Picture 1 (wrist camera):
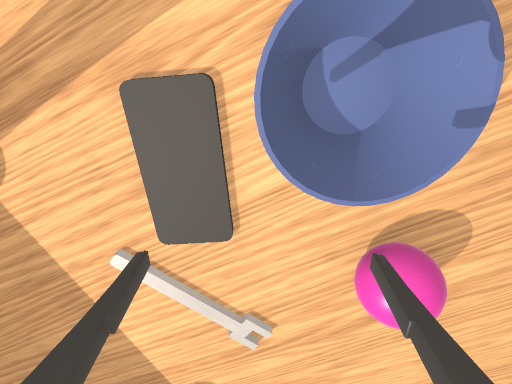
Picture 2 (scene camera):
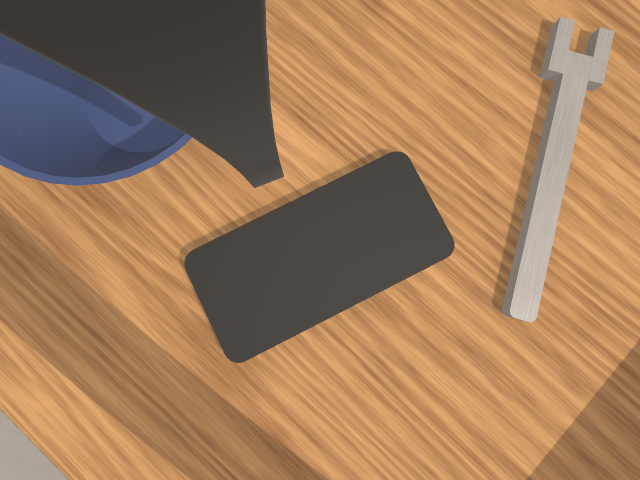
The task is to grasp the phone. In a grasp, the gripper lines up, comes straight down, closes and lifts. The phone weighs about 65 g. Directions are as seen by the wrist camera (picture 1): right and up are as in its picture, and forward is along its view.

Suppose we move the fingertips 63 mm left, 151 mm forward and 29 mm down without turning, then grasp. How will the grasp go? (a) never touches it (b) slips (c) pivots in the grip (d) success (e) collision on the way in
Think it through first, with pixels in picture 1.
Open fingertips: [140, 252] and [239, 253]
Their height above the table: 7 mm
Way in: clear.
Between the pads: nothing. They close 6 mm to the side of it.
Answer: a

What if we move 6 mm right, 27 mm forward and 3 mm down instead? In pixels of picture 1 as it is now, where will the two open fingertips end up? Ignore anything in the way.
[180, 252] and [362, 254]

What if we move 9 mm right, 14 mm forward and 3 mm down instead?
[180, 256] and [379, 258]
